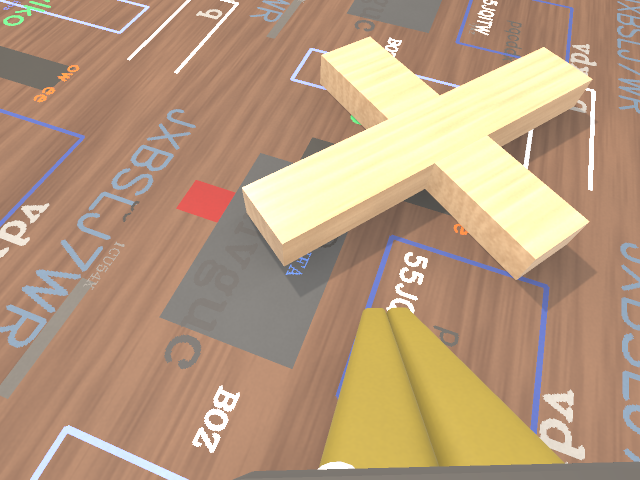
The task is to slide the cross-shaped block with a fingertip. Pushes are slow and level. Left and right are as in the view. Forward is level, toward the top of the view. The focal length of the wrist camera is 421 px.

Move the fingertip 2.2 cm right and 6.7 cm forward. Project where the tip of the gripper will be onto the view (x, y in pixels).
[432, 137]

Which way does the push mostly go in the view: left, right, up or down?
up

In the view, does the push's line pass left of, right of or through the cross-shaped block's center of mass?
Through it

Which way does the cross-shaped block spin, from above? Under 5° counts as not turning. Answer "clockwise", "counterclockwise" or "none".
none

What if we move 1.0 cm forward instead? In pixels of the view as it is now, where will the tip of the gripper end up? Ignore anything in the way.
[381, 289]
